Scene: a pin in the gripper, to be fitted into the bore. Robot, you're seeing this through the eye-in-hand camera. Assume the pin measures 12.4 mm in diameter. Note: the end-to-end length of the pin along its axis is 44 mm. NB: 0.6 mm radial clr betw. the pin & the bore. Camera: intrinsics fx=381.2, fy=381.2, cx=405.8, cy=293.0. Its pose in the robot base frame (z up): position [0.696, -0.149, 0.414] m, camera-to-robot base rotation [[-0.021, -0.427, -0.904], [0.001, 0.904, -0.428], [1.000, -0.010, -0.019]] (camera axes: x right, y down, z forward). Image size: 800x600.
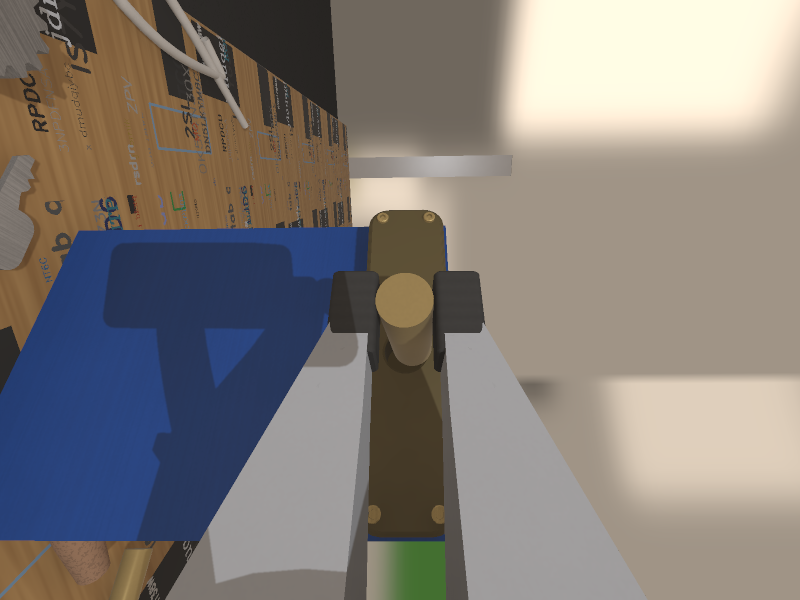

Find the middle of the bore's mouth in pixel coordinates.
(405, 350)
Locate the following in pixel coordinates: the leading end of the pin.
(412, 346)
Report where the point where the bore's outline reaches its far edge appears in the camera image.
(404, 331)
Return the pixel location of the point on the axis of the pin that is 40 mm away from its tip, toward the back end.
(405, 305)
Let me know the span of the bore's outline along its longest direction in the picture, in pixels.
42 px
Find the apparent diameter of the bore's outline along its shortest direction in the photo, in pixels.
40 px
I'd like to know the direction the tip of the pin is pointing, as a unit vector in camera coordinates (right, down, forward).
[0.05, 0.36, 0.93]
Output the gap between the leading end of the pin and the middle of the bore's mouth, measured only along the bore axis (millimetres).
2.2 mm
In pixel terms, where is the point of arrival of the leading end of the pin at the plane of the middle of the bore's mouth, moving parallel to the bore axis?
(412, 348)
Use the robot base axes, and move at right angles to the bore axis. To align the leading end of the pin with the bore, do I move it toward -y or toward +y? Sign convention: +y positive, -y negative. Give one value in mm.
0.7
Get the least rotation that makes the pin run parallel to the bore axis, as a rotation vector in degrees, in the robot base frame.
[0, -2, -6]
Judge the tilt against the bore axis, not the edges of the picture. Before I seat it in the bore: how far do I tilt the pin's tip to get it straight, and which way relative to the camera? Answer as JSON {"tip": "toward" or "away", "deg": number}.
{"tip": "toward", "deg": 6}
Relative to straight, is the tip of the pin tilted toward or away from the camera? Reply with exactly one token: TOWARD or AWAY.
AWAY
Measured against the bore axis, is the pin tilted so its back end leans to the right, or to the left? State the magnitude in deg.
Left, 2°
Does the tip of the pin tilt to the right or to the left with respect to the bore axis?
Right
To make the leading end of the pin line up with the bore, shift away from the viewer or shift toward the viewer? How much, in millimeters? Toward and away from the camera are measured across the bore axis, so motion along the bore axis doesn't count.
Toward, 0.6 mm
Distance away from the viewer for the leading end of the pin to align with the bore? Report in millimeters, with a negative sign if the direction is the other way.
-0.6
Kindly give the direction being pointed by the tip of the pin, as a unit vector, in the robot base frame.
[-1.00, -0.08, 0.03]
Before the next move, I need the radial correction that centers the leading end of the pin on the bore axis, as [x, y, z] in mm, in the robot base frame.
[0.0, 0.7, -2.2]
